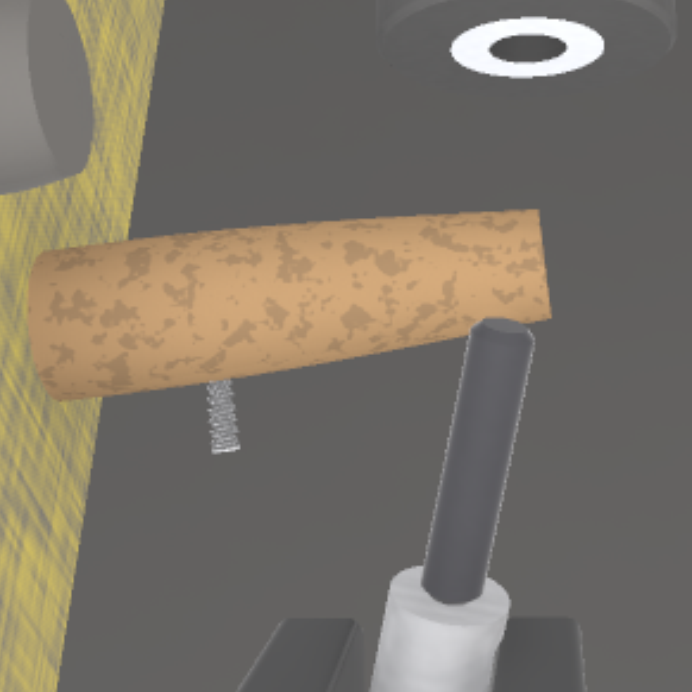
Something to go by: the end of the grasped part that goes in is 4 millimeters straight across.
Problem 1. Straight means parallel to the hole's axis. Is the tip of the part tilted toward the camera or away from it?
toward

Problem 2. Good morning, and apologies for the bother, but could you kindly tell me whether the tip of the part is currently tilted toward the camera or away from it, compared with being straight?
Toward

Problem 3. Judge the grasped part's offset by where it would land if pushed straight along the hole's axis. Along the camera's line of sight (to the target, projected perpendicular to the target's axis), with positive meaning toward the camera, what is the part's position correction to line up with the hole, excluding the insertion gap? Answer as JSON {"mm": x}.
{"mm": 10.8}

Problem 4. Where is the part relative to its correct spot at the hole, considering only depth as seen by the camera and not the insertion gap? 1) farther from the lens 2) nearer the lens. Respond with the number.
1

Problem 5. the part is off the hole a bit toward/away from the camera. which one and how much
away, 10.8 mm

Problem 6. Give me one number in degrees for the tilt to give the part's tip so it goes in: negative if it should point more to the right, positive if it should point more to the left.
+13°

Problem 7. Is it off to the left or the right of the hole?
left

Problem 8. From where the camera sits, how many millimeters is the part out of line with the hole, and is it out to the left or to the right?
2.0 mm, to the left

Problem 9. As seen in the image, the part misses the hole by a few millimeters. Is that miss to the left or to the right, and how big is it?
To the left, 2.0 mm
